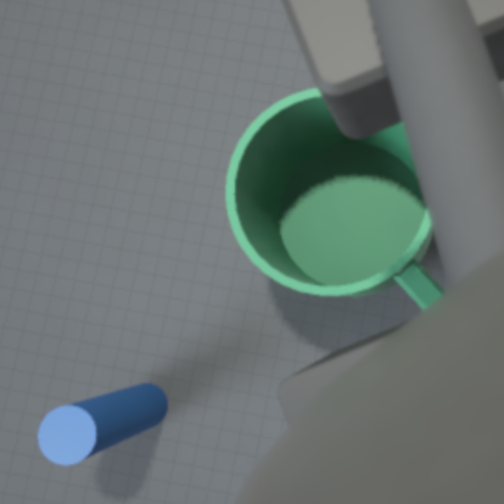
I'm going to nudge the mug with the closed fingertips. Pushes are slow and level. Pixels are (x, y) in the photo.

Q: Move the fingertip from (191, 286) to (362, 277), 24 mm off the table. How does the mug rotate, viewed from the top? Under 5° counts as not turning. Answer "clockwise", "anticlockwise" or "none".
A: anticlockwise
